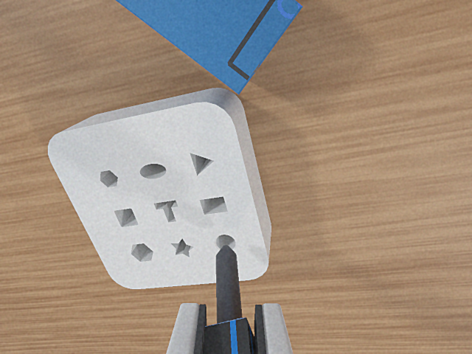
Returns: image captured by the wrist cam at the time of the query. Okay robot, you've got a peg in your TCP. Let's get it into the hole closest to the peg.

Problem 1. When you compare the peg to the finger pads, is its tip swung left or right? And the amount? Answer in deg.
Left, 3.7°
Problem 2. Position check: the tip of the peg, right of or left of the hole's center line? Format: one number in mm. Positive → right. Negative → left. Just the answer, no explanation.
0.6
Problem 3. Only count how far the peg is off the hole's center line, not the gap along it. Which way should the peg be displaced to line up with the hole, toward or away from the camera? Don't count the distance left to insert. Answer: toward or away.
away
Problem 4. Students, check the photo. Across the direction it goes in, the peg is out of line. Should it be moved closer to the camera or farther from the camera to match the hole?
Farther
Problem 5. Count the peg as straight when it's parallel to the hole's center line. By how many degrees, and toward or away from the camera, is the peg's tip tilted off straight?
2.8 degrees, toward the camera.
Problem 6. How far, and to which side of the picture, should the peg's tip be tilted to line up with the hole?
13.2° to the right
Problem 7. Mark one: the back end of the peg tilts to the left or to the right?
right
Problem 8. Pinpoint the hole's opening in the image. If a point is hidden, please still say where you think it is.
[225, 243]
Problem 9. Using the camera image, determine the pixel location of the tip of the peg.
[225, 247]
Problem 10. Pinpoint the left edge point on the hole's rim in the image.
[215, 240]
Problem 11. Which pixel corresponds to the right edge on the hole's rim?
[235, 246]
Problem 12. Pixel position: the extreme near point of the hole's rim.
[227, 235]
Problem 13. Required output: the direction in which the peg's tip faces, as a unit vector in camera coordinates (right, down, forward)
[-0.07, -0.52, 0.85]
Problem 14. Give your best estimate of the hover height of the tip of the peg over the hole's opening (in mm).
8.2 mm
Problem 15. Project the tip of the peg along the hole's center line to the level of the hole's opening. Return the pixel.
[229, 235]
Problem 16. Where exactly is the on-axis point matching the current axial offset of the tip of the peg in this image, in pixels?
[221, 256]
